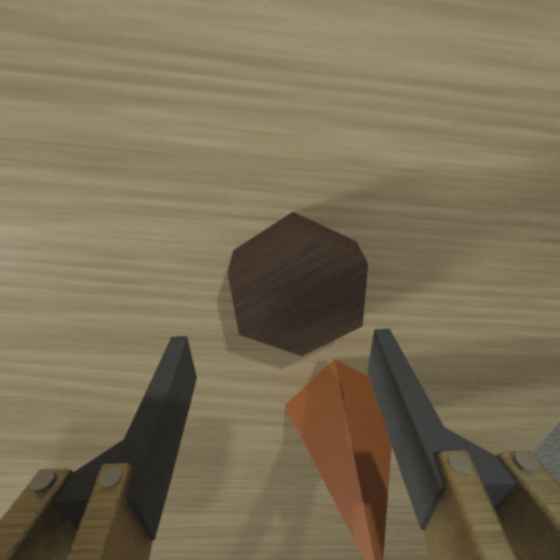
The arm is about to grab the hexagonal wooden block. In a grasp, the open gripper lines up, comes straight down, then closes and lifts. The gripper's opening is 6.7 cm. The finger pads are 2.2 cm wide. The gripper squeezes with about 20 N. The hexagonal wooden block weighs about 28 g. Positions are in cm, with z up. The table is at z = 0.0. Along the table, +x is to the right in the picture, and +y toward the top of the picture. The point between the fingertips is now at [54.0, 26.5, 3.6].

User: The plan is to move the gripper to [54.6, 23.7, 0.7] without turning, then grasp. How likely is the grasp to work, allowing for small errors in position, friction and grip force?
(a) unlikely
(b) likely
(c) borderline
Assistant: a

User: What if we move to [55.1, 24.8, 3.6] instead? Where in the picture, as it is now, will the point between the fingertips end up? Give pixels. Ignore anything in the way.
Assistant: [308, 385]
